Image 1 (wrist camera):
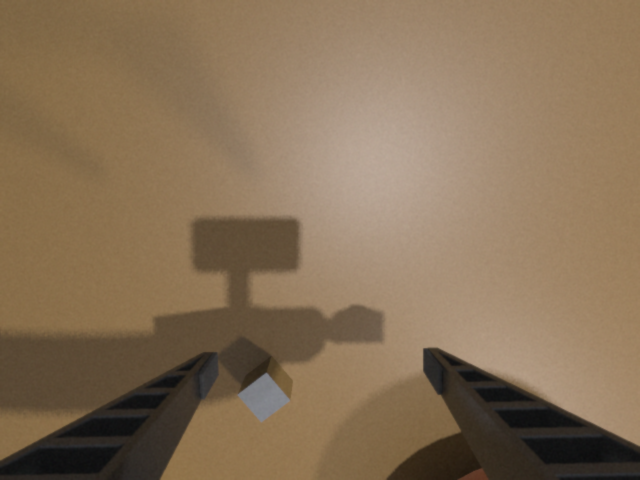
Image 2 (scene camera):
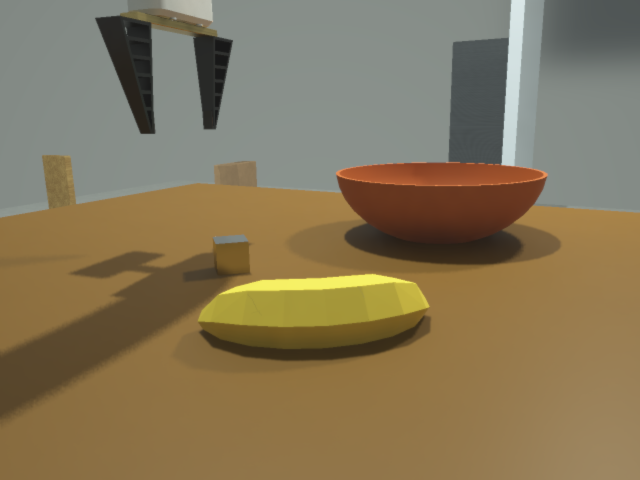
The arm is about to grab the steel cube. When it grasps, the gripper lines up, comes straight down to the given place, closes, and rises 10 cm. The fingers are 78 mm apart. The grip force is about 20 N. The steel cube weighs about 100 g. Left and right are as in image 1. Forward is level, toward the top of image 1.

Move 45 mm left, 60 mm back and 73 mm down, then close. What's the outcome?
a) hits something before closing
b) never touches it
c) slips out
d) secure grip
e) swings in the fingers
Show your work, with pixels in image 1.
Open fingertips: (183, 400) and (310, 397)
Their height above the table: 28 mm
Way in: clear.
Between the pads: nothing. They close 4 mm short of it.
Answer: b

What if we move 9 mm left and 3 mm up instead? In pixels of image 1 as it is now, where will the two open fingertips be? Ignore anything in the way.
(191, 367) and (400, 363)
